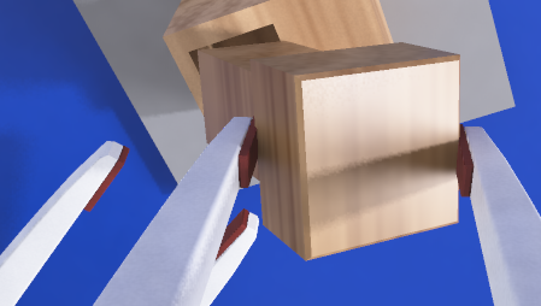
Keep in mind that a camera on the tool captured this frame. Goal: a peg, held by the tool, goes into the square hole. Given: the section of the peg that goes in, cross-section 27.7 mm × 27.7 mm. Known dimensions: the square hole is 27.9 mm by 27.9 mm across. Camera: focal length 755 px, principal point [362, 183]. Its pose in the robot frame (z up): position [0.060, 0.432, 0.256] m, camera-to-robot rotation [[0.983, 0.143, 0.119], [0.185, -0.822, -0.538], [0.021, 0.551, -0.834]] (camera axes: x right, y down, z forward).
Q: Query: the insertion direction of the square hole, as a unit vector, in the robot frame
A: [0.00, 0.00, -1.00]

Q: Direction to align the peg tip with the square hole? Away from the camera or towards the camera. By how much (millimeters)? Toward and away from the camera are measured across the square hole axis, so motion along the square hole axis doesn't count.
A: 0 mm

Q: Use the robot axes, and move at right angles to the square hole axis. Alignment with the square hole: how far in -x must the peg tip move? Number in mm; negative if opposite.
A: 0

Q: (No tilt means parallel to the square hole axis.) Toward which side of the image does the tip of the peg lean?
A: Left

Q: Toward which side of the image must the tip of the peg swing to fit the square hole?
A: Right

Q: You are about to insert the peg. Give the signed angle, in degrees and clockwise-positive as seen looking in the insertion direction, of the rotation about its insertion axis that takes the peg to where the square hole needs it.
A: -21°

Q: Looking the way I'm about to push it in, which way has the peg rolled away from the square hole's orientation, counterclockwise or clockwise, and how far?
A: Clockwise, 21°.

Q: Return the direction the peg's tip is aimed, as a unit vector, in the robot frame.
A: [-0.41, -0.32, -0.85]

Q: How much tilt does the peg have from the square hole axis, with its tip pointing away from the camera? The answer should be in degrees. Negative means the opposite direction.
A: +23

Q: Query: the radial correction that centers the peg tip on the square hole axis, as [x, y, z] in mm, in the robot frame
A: [0.0, 0.0, 0.0]
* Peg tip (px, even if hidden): [245, 91]
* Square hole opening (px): [248, 77]
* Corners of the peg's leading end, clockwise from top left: [199, 52], [282, 43], [287, 126], [208, 138]
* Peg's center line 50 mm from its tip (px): [317, 124]
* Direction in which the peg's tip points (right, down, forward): [-0.48, -0.27, 0.83]
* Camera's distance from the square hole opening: 24.1 cm
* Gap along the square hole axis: 9 mm
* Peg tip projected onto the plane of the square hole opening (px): [248, 77]
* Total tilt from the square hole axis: 31°
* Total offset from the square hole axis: 0 mm
